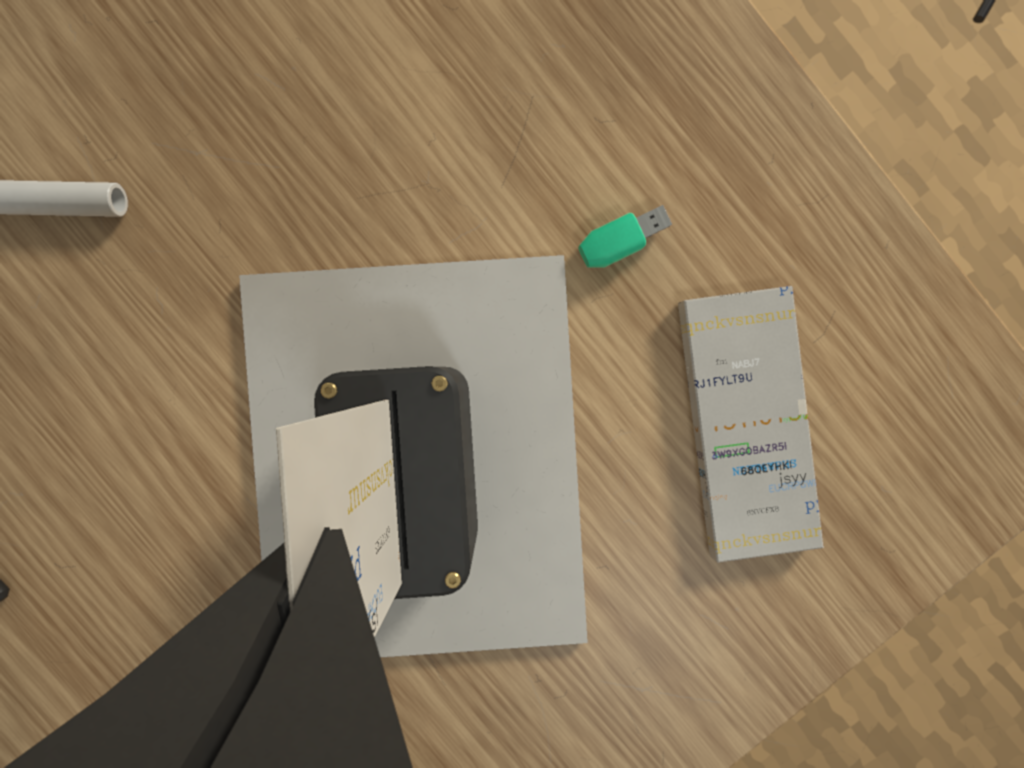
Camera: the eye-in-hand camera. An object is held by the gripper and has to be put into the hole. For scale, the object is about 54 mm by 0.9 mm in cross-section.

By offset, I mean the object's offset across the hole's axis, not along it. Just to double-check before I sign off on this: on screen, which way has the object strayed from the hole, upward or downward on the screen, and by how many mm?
Downward, 2 mm

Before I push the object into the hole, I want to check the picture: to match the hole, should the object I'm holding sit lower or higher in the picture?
higher

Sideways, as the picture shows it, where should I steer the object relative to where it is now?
Further right

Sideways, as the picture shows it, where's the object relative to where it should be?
Too far left
